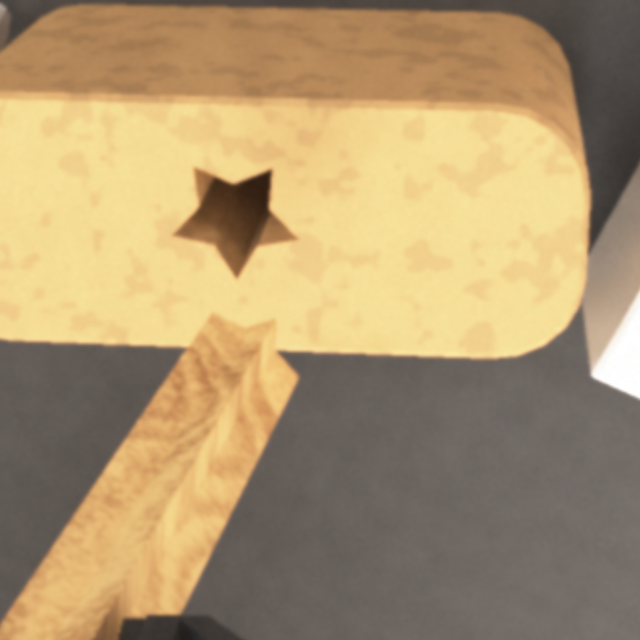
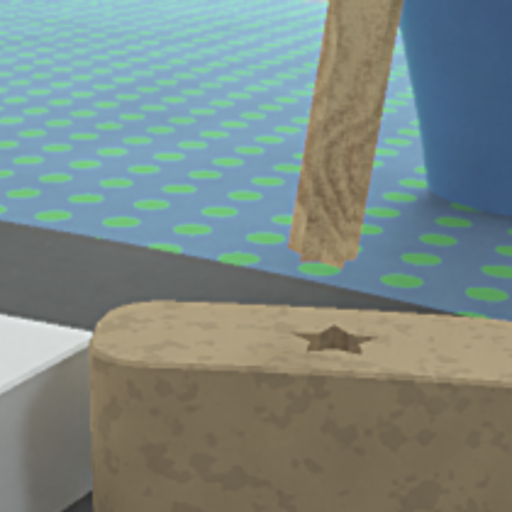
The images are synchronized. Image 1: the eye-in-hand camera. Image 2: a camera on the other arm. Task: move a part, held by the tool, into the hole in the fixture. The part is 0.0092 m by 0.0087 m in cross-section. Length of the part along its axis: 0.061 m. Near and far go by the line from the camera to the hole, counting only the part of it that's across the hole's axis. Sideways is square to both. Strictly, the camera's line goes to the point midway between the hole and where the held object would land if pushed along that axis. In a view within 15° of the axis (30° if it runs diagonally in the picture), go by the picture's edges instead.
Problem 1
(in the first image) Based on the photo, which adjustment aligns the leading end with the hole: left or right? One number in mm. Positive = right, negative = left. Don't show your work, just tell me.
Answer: -5.3
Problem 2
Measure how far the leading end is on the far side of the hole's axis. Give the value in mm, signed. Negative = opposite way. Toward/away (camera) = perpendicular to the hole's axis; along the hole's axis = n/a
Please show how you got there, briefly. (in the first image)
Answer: The first image: leading end at [246, 356], hole at [234, 218]
The second image: leading end at [321, 256], hole at [334, 340]
Let g be the gap along the axis, d the offset away from the first image's camera, and s the offset to the right in the first image
s ≈ 5.3 mm
In the first image it looks 10.2 mm out along the axis: 0.42 g + 0.9 d - 0.04 s = 10.2
In the second image it looks 11.0 mm out along the axis: 0.94 g + 0.32 d + 0.12 s = 11.0
Solving: g = 8.4 mm, d = 7.6 mm
Answer: 7.6
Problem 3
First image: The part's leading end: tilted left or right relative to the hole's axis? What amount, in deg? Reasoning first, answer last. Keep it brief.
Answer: Leading end at [246, 356]
30 mm back along its center line: [118, 574]
If it were straight, that would be at [168, 580]
The difference has a component of 49.6 px left
At about 15.45 px/mm, that's 49.6 / 15.45 = 3.2 mm
Its back end leans asin(3.2 / 30) = 6° that way, so its leading end points right
Answer: 6° right
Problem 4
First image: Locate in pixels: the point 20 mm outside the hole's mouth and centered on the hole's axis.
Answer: [188, 322]
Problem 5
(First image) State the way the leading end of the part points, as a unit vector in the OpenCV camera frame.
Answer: [0.19, -0.31, 0.93]
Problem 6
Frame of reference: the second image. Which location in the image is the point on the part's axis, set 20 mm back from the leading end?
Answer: [347, 110]
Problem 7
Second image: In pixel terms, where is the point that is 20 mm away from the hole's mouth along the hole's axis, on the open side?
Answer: [343, 188]
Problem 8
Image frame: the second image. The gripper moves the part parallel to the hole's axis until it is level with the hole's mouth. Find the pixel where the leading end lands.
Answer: [318, 316]
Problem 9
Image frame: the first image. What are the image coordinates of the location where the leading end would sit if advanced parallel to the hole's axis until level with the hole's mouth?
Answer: [261, 311]
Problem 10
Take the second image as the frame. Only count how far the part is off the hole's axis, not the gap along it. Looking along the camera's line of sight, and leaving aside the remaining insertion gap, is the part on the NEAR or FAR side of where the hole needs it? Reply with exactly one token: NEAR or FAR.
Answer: FAR
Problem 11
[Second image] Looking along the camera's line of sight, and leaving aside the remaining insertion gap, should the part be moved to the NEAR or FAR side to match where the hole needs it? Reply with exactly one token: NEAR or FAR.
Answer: NEAR
